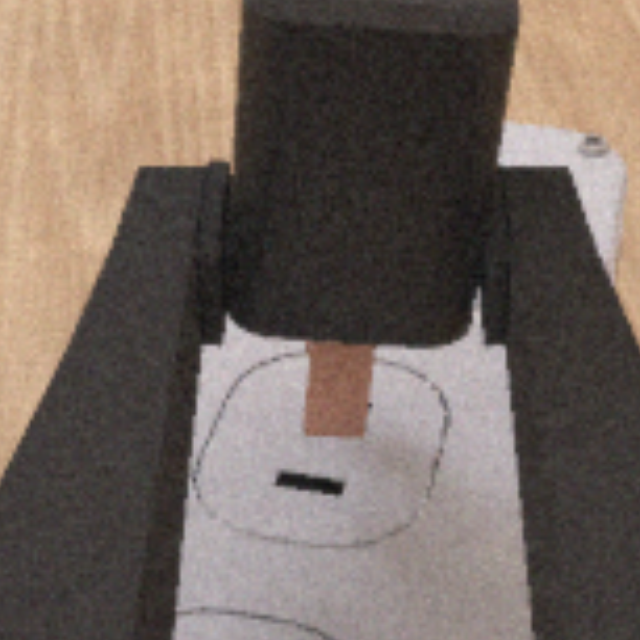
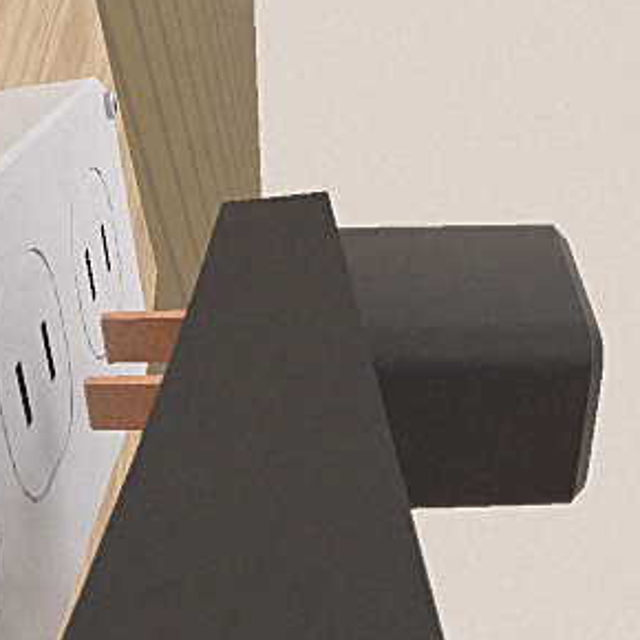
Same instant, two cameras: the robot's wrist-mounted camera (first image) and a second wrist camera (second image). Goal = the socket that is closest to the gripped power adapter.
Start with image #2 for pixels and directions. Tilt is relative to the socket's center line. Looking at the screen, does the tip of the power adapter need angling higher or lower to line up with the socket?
Lower
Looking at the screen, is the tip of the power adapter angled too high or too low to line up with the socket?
Too high
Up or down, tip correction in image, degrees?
Down 5°
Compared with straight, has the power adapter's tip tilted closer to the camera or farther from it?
Closer to the camera.
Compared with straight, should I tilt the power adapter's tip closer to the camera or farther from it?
Farther from the camera.
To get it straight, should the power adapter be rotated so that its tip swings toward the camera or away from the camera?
Away from the camera
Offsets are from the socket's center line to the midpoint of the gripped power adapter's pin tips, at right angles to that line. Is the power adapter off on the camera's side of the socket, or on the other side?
the other side
